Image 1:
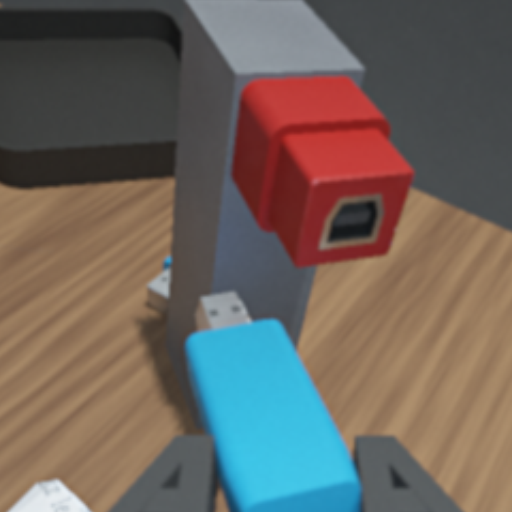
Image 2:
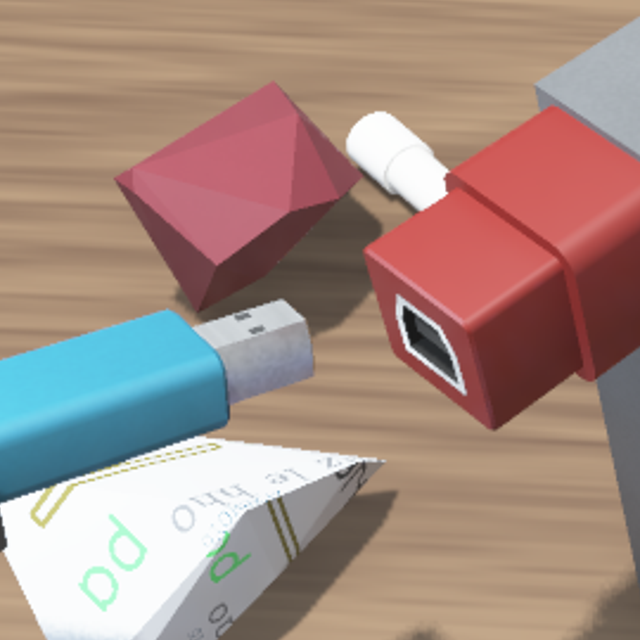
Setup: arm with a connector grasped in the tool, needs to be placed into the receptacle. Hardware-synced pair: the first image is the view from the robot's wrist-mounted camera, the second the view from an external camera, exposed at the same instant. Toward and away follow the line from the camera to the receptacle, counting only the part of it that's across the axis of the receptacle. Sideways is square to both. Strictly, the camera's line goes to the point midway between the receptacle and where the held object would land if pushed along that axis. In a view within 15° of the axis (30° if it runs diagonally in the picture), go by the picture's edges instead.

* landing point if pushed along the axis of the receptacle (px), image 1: x=212, y=297
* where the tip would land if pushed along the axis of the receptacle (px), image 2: x=324, y=317
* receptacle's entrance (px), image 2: x=428, y=341
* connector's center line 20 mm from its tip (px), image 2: x=132, y=388
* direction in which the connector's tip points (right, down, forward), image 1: [-0.26, -0.52, 0.81]
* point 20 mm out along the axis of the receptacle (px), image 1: x=410, y=301
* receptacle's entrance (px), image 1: x=353, y=221
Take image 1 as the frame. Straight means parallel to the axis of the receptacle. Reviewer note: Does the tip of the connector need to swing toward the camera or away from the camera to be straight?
The tip needs to swing 16° toward the camera.
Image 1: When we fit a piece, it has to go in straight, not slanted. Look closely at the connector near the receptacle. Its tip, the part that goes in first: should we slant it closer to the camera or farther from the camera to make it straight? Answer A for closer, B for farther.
A
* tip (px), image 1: x=219, y=313
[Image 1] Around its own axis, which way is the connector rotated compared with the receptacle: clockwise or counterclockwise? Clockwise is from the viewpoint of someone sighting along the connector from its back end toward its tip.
counterclockwise
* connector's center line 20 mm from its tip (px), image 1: x=247, y=382
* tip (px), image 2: x=297, y=334
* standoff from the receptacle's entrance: 0.0038 m
